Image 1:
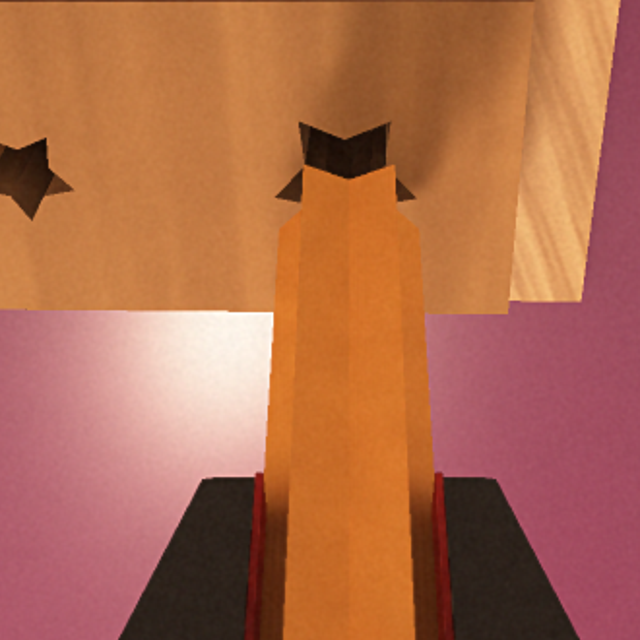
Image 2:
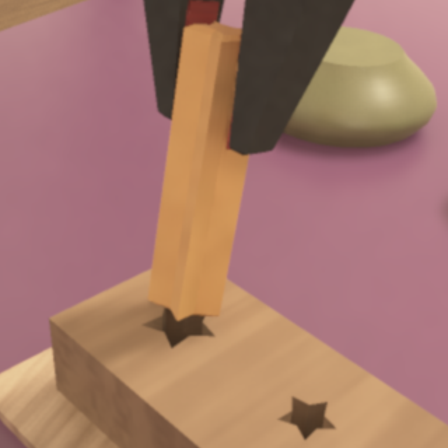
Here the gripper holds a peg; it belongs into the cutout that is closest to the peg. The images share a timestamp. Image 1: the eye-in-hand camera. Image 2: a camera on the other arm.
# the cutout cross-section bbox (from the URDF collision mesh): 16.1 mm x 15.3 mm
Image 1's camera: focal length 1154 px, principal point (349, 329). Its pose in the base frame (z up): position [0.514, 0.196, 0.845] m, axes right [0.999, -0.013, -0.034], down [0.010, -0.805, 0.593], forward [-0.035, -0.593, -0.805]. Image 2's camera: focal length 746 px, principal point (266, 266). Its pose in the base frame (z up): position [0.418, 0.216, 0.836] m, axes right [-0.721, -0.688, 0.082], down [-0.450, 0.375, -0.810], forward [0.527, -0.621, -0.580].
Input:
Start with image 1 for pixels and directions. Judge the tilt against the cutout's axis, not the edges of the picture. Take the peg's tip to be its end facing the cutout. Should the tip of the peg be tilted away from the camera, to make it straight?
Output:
Yes
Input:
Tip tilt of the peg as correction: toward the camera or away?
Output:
As correction, the tip should be tilted 11° away from the camera.
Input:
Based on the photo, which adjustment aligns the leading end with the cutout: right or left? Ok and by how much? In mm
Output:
Left, 0.6 mm
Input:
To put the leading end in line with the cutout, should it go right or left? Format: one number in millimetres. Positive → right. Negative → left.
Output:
-0.6
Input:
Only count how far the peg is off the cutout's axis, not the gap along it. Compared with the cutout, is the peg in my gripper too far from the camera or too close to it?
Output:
It's too far from the camera.
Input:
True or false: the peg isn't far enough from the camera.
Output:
False
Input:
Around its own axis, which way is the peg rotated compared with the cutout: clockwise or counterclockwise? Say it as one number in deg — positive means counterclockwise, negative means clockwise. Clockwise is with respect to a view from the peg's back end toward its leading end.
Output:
-1
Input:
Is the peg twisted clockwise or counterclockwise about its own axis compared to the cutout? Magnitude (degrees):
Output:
Clockwise, 1°
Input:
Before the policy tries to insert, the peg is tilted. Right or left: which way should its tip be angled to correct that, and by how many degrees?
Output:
Right, 3 degrees
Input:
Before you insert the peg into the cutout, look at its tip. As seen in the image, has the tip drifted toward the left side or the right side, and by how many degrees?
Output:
The left side, 3 degrees
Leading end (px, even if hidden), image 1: (349, 206)
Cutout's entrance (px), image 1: (345, 177)
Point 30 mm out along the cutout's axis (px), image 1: (332, 339)
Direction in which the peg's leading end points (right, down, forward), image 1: [0.00, -0.73, 0.68]
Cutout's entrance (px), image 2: (180, 322)
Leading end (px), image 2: (185, 306)
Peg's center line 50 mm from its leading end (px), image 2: (223, 72)
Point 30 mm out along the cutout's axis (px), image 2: (183, 202)
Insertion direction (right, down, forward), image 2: [-0.08, 0.81, 0.58]
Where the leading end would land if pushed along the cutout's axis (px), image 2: (185, 318)
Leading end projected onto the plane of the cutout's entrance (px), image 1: (350, 190)
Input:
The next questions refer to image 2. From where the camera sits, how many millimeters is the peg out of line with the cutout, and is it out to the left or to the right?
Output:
0.9 mm, to the right
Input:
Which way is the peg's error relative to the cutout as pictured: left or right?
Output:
Right
